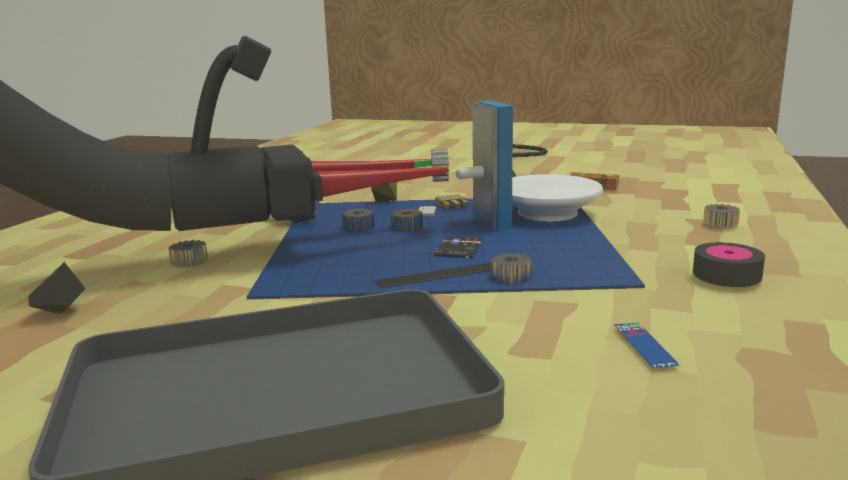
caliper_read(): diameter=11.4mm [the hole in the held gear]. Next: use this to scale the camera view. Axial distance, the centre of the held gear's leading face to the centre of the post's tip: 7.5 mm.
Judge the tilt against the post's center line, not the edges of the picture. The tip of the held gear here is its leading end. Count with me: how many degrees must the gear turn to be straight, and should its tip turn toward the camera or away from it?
17 degrees, away from the camera.
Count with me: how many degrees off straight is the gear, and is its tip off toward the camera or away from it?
17 degrees, toward the camera.
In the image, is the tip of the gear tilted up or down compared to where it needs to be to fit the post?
down
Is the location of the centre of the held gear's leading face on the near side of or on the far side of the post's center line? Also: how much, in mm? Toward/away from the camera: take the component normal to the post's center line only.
Hard to tell from this view: probably between 6.0 mm to the near side and 5.0 mm to the far side. I'd look again from closer, or from another side.
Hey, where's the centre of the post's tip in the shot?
(456, 174)
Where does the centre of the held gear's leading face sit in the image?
(447, 164)
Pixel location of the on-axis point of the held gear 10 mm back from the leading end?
(437, 165)
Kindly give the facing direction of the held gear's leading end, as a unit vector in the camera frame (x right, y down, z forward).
[1.00, -0.05, 0.02]
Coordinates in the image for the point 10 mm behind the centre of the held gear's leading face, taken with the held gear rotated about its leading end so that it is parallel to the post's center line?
(438, 165)
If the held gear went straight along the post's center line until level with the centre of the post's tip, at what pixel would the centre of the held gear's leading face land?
(455, 164)
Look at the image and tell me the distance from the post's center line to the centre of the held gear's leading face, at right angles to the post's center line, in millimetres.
10.0
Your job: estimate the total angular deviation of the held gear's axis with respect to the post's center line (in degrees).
17
